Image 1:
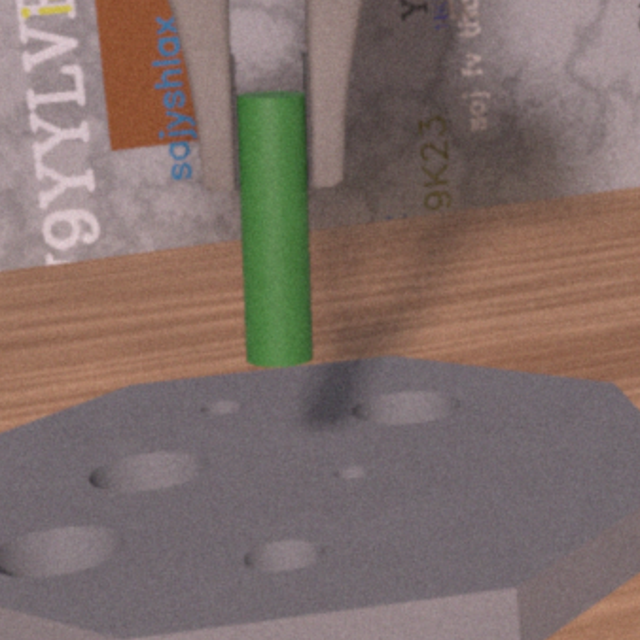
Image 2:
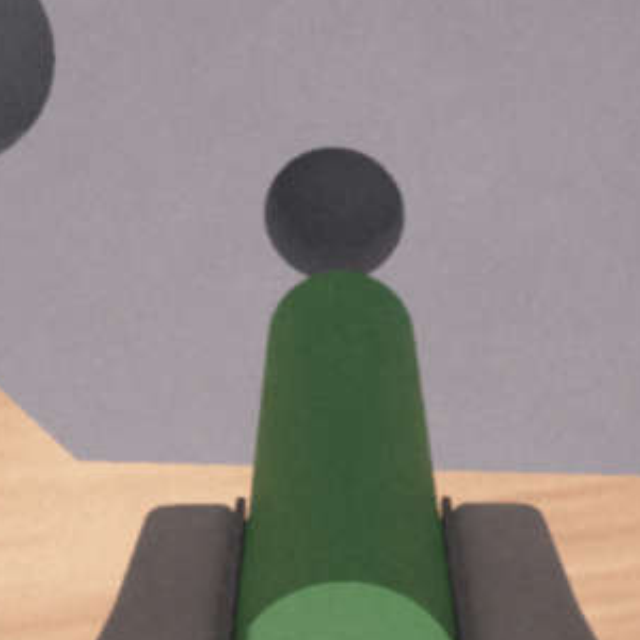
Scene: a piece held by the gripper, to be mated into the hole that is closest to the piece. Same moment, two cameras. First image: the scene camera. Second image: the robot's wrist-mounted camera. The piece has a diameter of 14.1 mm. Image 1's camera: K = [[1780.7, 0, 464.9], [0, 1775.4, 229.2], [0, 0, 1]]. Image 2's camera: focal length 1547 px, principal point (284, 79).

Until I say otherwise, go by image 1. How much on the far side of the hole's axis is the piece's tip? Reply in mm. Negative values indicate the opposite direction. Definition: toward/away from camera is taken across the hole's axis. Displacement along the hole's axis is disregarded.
1.1

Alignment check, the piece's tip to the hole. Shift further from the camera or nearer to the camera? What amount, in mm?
1.1 mm nearer
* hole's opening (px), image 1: (284, 555)
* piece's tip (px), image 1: (279, 358)
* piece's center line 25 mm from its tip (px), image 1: (275, 242)
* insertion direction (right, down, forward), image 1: [0.07, 0.98, 0.19]
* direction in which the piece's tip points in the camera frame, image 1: [0.02, 0.98, 0.19]
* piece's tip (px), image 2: (341, 340)
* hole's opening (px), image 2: (334, 215)
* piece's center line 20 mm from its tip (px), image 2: (342, 430)
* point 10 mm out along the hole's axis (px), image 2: (329, 240)
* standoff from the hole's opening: 43.3 mm
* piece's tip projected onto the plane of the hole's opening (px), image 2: (357, 208)
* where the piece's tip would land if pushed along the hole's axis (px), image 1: (297, 552)
